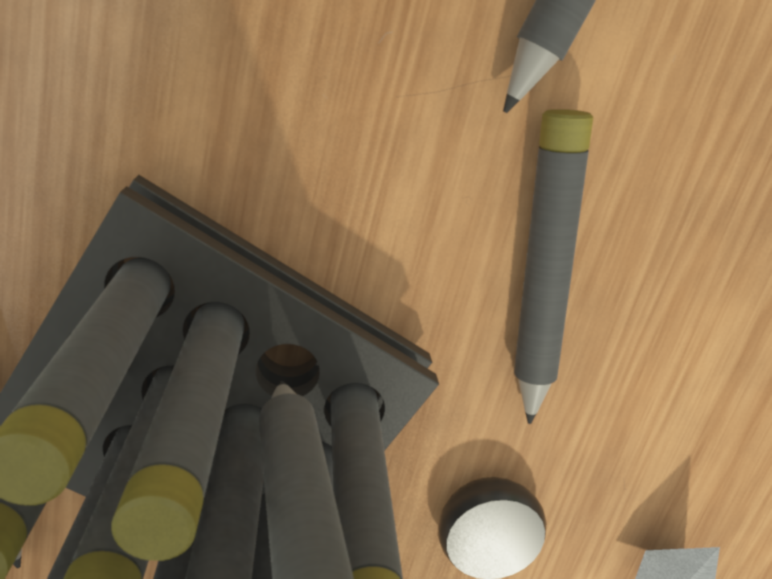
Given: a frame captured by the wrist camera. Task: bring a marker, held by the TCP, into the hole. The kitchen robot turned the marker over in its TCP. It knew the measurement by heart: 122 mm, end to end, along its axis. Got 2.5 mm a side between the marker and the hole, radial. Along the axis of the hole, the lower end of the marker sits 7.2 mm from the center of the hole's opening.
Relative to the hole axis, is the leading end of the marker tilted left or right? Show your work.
Leading end at [281, 383]
50 mm back along its center line: [295, 472]
If it were straight, that would be at [271, 479]
The difference has a component of 23.3 px right
At about 3.84 px/mm, that's 23.3 / 3.84 = 6.1 mm
Its tail end leans asin(6.1 / 50) = 7° that way, so its leading end points left
Final answer: left

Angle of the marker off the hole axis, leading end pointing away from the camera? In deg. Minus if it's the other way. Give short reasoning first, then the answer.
If it were straight, the marker would be seen about 30° from end-on
It's seen about 28° from end-on
Its tail end leans 30 - 28 = 2° closer to the camera, so its leading end points farther from the camera
Final answer: 2
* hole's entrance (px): [287, 372]
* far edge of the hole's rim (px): [285, 399]
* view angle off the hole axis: 29 degrees
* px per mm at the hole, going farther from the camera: 2.6
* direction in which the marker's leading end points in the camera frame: [-0.21, -0.34, 0.91]
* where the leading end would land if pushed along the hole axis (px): [282, 372]
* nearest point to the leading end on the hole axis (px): [286, 382]
